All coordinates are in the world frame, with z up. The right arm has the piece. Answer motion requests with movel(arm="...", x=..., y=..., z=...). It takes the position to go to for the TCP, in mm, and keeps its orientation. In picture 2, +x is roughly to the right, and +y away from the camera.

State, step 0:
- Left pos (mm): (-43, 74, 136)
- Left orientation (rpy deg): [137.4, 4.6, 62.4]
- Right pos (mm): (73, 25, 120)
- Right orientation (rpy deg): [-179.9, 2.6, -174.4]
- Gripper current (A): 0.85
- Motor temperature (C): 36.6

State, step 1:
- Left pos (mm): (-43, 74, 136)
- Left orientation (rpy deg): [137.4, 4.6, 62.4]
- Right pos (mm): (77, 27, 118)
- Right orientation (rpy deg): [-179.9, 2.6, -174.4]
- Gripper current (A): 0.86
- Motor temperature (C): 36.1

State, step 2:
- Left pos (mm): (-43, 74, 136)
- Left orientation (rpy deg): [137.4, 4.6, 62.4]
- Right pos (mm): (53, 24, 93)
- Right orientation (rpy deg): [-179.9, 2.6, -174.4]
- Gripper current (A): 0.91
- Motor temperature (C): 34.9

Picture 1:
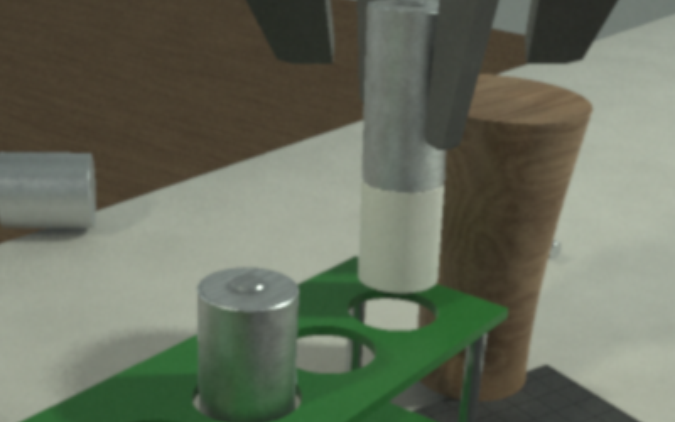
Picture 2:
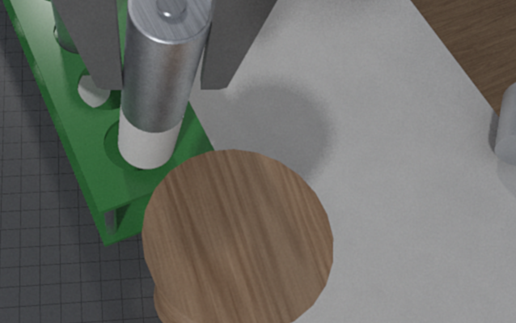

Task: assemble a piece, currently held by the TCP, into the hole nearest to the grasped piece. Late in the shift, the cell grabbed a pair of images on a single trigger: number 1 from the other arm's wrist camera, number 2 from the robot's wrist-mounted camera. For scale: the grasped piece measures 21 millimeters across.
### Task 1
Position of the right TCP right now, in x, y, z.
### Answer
(53, 24, 93)
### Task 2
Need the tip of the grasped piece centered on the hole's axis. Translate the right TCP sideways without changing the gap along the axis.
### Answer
movel(arm="right", x=48, y=27, z=93)
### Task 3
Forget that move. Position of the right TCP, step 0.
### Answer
(73, 25, 120)
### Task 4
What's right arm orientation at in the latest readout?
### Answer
[-179.9, 2.6, -174.4]
